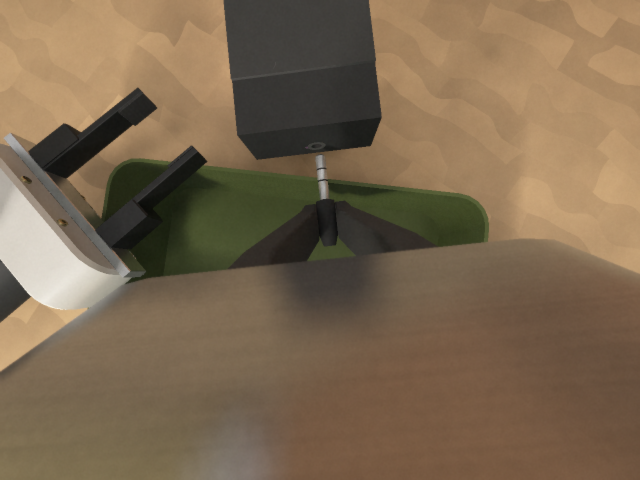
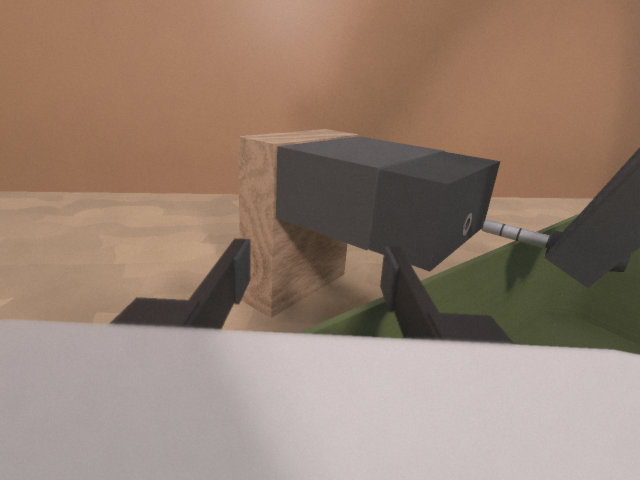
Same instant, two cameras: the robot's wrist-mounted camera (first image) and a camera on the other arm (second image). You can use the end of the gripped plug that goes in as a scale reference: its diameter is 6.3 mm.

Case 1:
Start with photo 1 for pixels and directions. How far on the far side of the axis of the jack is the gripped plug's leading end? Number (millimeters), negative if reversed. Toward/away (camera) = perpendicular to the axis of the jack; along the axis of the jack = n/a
-1
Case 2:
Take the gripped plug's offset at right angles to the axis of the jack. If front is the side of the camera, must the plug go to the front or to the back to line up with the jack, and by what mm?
To the back, 1 mm.
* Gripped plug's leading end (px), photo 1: [320, 155]
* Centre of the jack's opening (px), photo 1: [316, 146]
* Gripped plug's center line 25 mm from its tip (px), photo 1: [324, 193]
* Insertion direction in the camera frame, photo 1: [-0.11, -0.99, 0.05]
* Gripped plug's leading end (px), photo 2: [482, 224]
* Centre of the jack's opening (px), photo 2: [467, 224]
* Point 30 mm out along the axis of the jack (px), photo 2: [531, 241]
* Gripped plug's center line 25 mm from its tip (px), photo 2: [537, 239]
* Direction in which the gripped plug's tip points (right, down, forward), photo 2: [-0.78, -0.29, 0.55]
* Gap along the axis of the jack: 7 mm
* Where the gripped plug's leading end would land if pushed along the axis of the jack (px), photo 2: [469, 221]
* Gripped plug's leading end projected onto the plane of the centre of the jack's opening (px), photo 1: [318, 145]
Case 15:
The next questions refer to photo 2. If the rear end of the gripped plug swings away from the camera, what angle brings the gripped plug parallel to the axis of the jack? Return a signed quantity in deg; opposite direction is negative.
0
